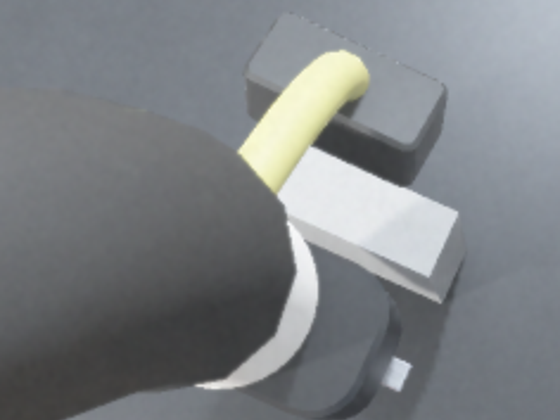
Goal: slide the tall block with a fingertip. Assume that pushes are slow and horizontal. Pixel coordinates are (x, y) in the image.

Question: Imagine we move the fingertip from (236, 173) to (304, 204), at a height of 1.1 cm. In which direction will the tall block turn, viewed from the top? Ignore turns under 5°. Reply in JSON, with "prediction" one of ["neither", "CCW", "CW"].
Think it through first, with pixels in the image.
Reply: In the image, it goes mostly right.
The center of mass is at (367, 224). Projected to the push's height, it's at (375, 237).
The push's line passes through the center of mass.
Pushing right, through the center of mass, slides it with almost no turn.
Answer: {"prediction": "neither"}
